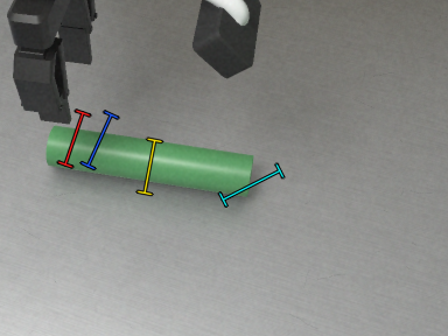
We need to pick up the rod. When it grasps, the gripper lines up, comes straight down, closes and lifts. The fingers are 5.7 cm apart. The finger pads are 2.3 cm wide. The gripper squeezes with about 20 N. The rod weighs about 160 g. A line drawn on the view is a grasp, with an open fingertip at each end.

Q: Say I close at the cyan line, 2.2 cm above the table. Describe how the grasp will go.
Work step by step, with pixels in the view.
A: Open fingertips: (223, 199) and (279, 170)
Way in: clear.
The fingers overlap it by 1.4 cm from their tips.
They only catch its edge, so the first finger pushes it aside.
Answer: A finger catches its edge, and pushes it aside.
